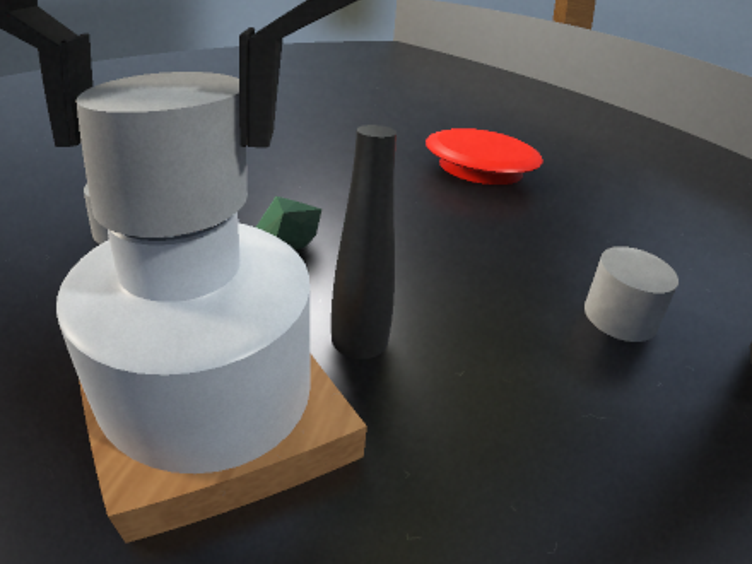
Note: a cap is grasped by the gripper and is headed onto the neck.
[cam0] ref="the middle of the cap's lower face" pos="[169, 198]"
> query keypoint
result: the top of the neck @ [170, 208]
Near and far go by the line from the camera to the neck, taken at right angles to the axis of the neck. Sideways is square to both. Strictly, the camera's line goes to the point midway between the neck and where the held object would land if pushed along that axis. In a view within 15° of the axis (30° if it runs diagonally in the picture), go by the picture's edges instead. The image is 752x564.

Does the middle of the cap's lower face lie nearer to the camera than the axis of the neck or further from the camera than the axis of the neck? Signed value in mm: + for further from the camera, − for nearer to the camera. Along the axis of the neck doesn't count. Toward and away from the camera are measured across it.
-1

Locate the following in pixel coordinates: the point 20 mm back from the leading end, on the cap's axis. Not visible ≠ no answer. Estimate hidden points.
[163, 127]

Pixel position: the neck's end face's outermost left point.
[108, 215]

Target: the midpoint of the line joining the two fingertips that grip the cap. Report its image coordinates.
[162, 137]

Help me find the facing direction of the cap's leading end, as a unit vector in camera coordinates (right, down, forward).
[-0.08, 0.89, 0.45]

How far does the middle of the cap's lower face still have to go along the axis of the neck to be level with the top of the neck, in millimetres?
3 mm

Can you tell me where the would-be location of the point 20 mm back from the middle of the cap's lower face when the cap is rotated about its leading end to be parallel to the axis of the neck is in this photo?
[163, 127]

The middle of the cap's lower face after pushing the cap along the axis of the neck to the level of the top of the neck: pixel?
[170, 208]

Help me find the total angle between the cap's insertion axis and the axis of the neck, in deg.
0.0
